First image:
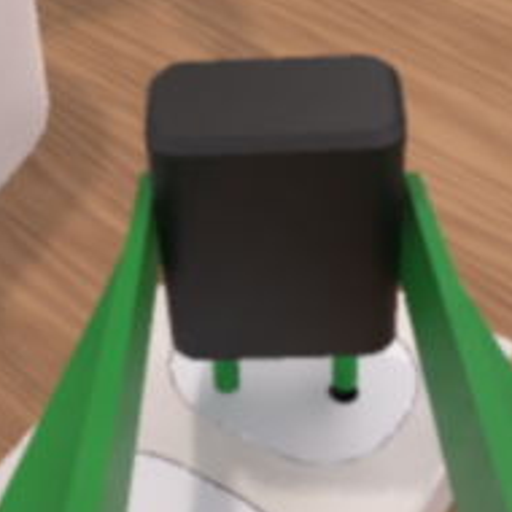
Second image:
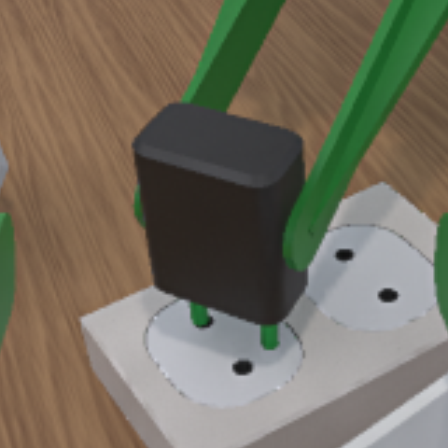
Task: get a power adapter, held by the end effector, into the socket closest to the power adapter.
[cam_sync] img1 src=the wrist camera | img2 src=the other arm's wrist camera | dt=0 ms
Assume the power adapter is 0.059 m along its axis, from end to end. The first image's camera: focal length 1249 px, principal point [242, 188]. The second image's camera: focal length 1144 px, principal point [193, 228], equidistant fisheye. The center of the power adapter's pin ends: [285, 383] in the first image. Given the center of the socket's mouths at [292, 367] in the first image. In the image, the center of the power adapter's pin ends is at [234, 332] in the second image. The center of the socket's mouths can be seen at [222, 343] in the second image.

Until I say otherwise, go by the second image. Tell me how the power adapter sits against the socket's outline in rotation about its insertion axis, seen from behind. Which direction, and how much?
Counterclockwise, 32 degrees
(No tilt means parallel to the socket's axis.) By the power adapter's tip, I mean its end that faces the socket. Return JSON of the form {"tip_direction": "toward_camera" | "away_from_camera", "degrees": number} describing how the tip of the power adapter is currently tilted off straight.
{"tip_direction": "away_from_camera", "degrees": 3}
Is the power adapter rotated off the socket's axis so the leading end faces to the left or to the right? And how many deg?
left, 1°
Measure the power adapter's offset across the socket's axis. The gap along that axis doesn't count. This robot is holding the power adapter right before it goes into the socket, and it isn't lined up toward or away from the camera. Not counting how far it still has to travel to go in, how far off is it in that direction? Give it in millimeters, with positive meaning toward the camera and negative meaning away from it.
-2.6 mm
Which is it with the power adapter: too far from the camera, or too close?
Too far from the camera, 2.6 mm.
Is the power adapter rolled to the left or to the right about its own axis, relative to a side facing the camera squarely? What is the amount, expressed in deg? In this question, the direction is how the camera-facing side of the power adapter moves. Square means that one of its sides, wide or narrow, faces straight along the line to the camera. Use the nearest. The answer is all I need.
left, 32°
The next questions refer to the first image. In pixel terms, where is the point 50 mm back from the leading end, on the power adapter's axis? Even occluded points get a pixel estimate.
[276, 146]
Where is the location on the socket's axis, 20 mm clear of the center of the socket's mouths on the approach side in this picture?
[296, 285]
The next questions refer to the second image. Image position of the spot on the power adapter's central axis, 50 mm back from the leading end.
[219, 170]
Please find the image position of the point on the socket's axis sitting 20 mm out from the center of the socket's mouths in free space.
[213, 281]
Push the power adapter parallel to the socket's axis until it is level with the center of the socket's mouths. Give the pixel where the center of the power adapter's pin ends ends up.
[235, 334]
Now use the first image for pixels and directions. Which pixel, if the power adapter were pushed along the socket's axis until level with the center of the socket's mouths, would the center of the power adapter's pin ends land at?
[285, 386]
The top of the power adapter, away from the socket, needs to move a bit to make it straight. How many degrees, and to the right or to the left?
3° to the right
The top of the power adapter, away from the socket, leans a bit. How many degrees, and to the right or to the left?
3° to the left
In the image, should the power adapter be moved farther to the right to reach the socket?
Yes
